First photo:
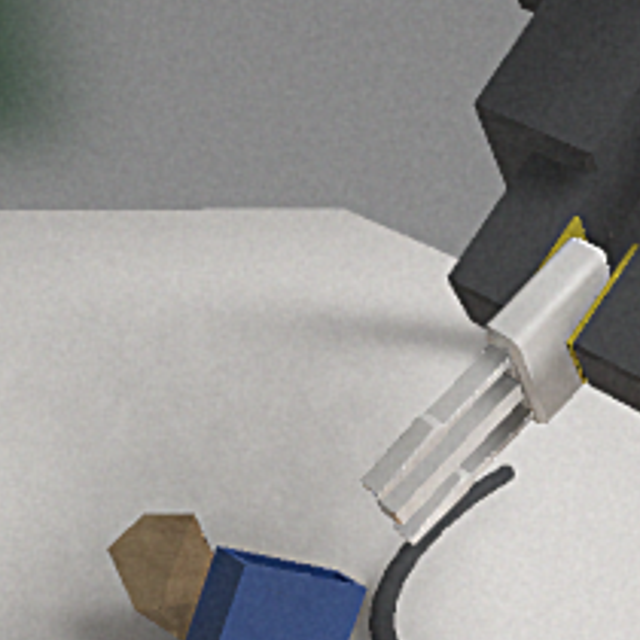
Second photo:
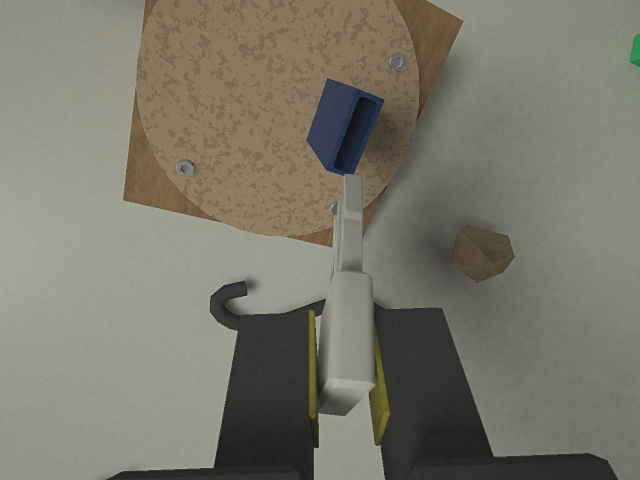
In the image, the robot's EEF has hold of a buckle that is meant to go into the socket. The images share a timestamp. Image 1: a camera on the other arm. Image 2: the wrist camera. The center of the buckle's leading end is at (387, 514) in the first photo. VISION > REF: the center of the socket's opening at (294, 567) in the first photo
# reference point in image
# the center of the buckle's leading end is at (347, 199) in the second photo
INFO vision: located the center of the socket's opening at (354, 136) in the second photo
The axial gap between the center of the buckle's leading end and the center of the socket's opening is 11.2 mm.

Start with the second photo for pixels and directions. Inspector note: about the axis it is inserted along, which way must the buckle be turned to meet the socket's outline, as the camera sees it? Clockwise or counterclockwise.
clockwise
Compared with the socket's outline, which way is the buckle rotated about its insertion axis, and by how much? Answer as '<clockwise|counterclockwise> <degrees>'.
counterclockwise 15
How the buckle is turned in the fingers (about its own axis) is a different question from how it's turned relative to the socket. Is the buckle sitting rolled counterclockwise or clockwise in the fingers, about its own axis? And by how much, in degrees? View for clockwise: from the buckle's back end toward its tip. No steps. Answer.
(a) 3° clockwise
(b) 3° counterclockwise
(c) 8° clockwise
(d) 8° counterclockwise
c
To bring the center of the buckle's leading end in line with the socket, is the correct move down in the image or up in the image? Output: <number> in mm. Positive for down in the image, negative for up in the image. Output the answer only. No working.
-13.7
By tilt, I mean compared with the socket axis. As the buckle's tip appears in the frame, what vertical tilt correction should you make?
Tip tilted down
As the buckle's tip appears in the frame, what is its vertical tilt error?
Tip tilted up
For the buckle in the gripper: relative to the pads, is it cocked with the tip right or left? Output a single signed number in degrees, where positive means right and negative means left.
6
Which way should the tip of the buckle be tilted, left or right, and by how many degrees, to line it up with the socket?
Left, 14 degrees
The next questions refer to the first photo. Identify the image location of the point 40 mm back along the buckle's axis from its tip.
(560, 332)
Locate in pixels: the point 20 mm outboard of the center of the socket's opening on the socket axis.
(338, 439)
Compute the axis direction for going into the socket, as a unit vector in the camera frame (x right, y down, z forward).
[-0.33, 0.93, 0.17]
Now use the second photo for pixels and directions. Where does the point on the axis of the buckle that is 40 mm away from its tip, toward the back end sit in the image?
(342, 348)
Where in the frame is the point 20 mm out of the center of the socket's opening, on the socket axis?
(379, 156)
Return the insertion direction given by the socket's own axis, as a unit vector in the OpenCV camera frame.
[-0.19, -0.48, 0.85]
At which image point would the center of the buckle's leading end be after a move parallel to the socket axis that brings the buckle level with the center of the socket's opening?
(337, 184)
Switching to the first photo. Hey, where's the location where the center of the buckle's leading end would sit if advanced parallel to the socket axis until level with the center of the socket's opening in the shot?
(364, 580)
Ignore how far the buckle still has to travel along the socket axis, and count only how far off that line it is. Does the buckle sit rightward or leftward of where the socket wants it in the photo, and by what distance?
Rightward, 10.7 mm
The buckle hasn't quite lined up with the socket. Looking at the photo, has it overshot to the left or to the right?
It has overshot to the right.
